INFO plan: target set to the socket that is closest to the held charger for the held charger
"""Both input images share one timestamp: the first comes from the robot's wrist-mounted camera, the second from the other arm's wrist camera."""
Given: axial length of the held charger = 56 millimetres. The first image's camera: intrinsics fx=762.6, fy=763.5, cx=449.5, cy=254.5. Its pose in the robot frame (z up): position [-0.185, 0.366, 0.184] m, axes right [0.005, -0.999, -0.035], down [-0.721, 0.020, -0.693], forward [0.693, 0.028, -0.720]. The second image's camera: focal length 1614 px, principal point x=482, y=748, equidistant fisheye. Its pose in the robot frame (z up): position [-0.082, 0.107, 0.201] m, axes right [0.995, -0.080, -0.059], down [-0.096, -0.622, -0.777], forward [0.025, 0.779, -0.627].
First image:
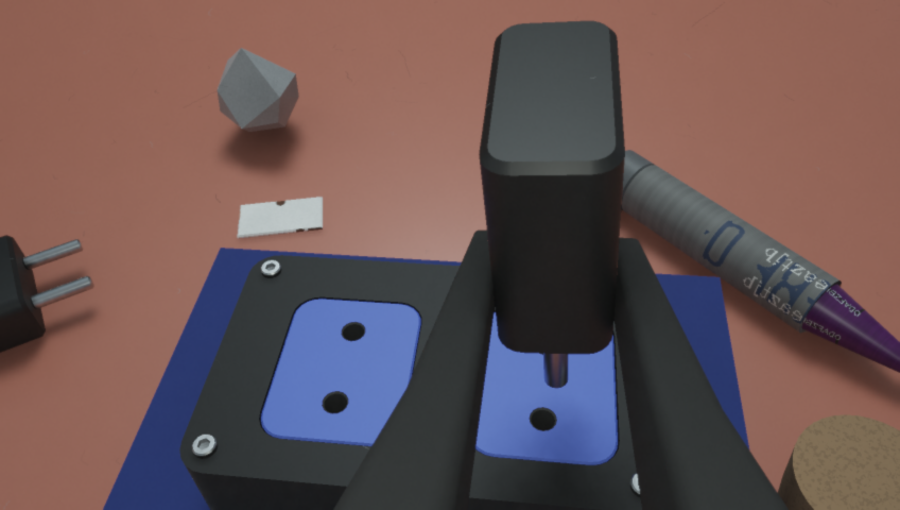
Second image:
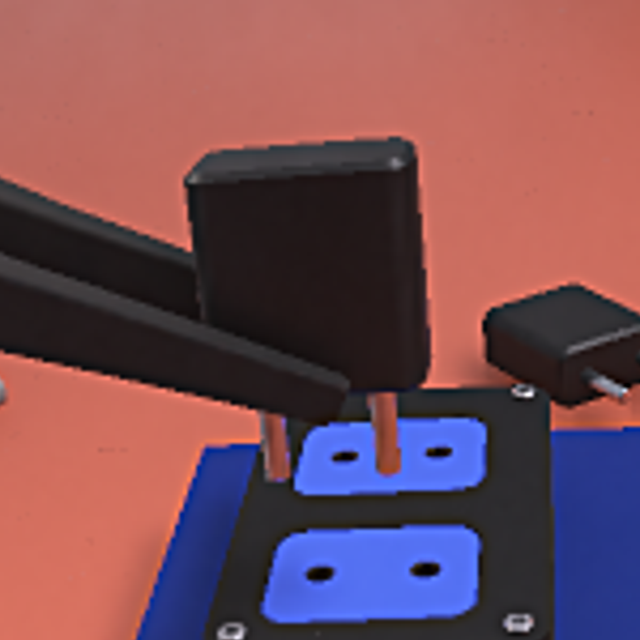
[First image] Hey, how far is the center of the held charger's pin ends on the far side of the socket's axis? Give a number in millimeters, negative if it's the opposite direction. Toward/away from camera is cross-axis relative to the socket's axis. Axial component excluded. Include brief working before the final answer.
The first image: bottom at x=557, y=338, socket at x=544, y=380
The second image: bottom at x=334, y=475, socket at x=372, y=571
Let g be the gap along the axis, d the offset away from the first image's camera, and s the offset to the right in the first image
s ≈ 1.7 mm
In the first image it looks 8.2 mm out along the axis: 0.57 g + 0.82 d - 0.01 s = 8.2
In the second image it looks 17.1 mm out along the axis: 0.85 g - 0.11 d - 0.52 s = 17.1
Solving: g = 20.6 mm, d = -4.3 mm
Final answer: -4.3
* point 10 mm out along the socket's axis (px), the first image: x=547, y=352
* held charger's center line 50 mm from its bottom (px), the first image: x=553, y=122
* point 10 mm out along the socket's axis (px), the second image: x=367, y=523
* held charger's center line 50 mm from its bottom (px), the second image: x=304, y=193
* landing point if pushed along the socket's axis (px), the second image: x=346, y=576
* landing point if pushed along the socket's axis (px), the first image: x=550, y=398
